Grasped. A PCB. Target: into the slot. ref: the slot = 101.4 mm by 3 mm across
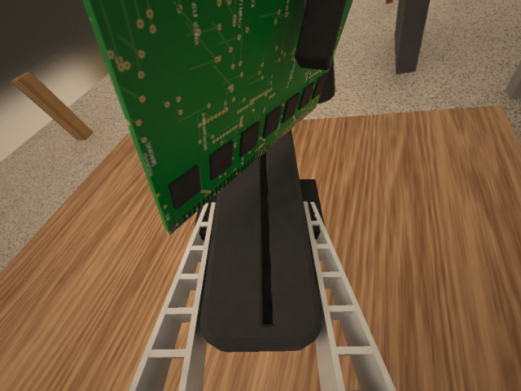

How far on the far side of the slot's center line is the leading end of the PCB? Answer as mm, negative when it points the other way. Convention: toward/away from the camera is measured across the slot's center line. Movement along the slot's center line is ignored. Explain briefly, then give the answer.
Leading end at (263, 151), slot at (264, 186)
Gap along the axis ≈ 8.9 mm
Pushed straight in, it lands at (263, 167)
Its miss has a component of 19.5 px further from the camera
Scale that way ≈ 1.7 px/mm
Offset = 19.5 / 1.7 = 11.5 mm
Final answer: 11.5
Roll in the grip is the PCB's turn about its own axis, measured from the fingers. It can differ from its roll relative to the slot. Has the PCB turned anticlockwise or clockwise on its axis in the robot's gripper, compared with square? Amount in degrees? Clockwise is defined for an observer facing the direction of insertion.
11 degrees clockwise
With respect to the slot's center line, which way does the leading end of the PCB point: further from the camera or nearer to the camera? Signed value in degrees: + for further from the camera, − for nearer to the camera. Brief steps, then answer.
Leading end at (263, 151)
30 mm back along its center line: (276, 78)
If it were straight, that would be at (263, 78)
The difference has a component of 0.8 px further from the camera
At about 1.49 px/mm, that's 0.8 / 1.49 = 0.5 mm
Its rear end leans asin(0.5 / 30) = 1° that way, so its leading end points nearer to the camera
Final answer: -1
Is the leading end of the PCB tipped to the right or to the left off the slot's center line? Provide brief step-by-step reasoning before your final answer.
Leading end at (263, 151)
30 mm back along its center line: (276, 78)
If it were straight, that would be at (263, 78)
The difference has a component of 13.0 px to the right
At about 3.16 px/mm, that's 13.0 / 3.16 = 4.1 mm
Its rear end leans asin(4.1 / 30) = 8° that way, so its leading end points to the left
Final answer: Left
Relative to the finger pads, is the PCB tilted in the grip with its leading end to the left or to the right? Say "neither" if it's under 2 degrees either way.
Left
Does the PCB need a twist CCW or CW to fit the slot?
It needs a 35° twist CCW.
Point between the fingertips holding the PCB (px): (283, 61)
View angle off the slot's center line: 40 degrees
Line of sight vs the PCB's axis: 50 degrees
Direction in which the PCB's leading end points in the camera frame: [-0.13, 0.63, 0.77]
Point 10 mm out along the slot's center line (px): (264, 169)
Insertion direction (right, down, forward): [0.00, 0.62, 0.79]
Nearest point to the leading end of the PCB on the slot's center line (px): (264, 171)
